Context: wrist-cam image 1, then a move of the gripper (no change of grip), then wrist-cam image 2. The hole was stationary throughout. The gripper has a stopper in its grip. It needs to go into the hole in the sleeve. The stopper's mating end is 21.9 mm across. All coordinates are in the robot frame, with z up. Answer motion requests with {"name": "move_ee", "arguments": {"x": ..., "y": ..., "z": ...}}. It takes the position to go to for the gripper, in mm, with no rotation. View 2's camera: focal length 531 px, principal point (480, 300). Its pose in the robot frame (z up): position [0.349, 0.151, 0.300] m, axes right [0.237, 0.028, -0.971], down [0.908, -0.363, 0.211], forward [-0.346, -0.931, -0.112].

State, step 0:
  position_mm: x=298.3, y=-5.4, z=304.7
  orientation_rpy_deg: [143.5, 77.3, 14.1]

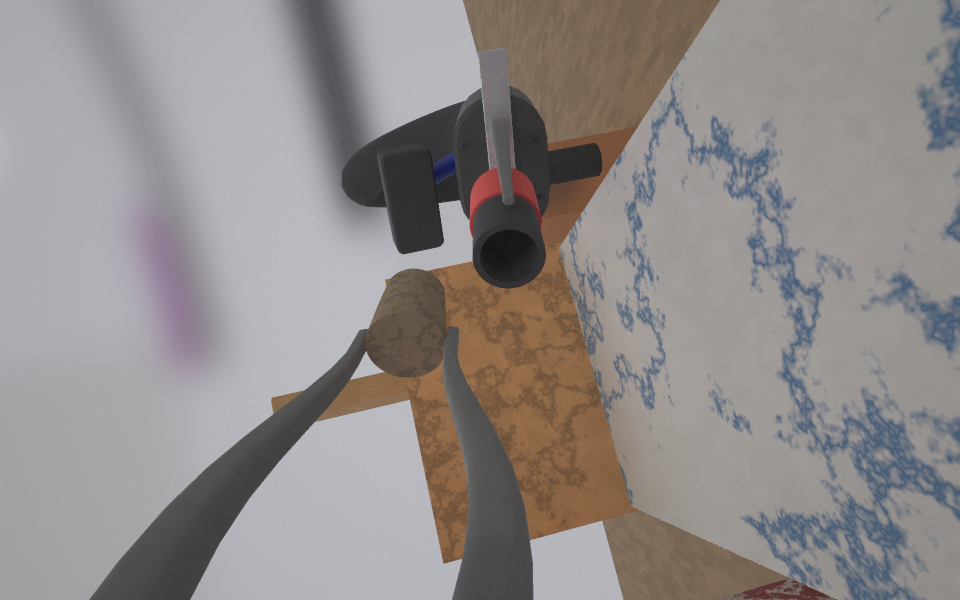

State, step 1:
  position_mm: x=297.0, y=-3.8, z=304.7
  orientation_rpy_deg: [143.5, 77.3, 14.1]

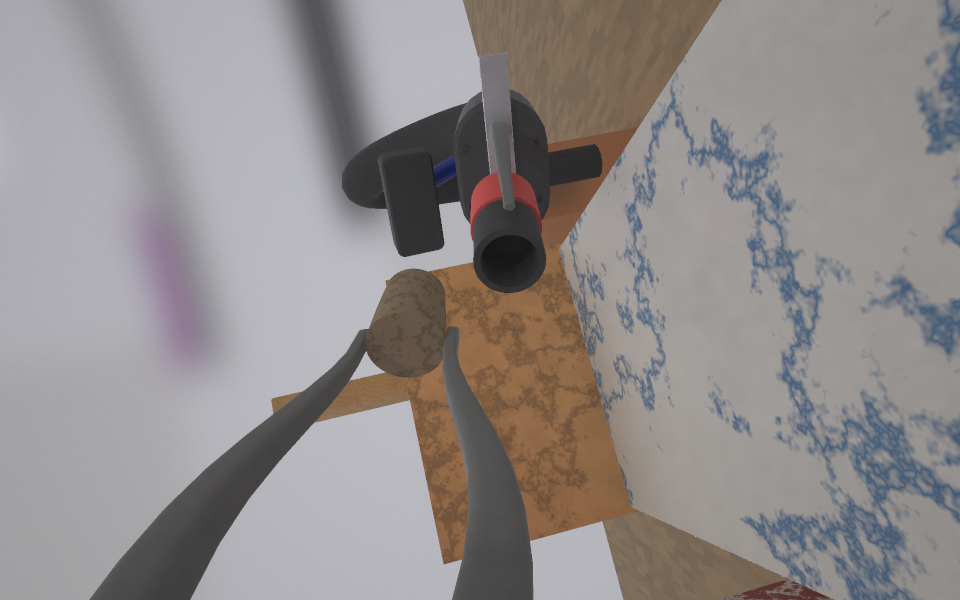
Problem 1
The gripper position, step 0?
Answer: x=298.3, y=-5.4, z=304.7
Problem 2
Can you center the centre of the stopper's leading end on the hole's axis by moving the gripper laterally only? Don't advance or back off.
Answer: {"name": "move_ee", "arguments": {"x": 306.3, "y": -5.0, "z": 272.9}}
